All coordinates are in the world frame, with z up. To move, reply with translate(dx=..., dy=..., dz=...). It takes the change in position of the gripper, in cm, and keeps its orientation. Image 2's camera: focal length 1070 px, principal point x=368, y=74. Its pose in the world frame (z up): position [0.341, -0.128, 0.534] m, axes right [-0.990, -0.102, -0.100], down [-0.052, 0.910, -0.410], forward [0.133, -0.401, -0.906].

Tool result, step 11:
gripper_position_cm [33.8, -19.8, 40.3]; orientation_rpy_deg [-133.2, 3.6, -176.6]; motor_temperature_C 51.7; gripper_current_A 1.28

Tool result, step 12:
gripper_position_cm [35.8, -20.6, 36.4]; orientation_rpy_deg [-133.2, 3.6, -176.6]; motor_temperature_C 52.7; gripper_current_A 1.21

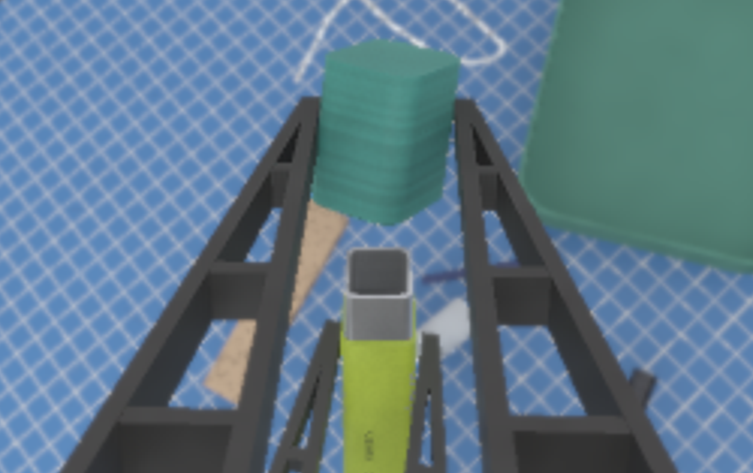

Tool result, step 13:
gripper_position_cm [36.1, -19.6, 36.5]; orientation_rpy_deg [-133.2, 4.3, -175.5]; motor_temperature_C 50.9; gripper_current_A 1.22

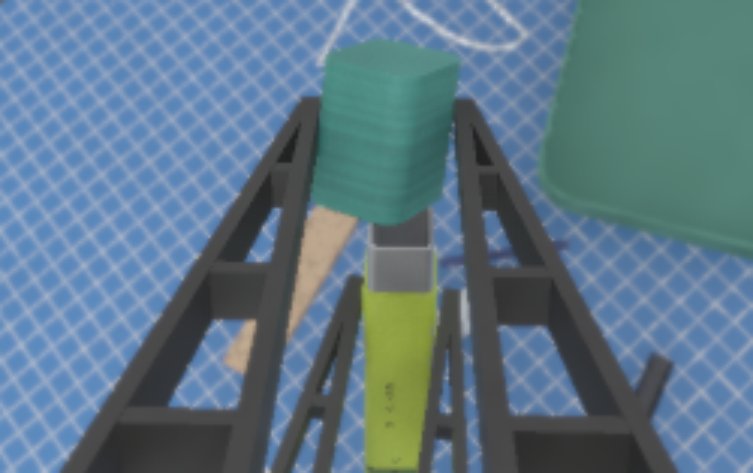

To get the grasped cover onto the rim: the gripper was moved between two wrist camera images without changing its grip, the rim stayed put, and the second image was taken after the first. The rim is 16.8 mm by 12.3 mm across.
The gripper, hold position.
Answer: translate(dx=0.0, dy=0.0, dz=0.0)
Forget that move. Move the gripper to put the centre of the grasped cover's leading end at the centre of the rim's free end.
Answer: translate(dx=-0.2, dy=-0.1, dz=-2.0)
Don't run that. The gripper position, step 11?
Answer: [33.8, -19.8, 40.3]
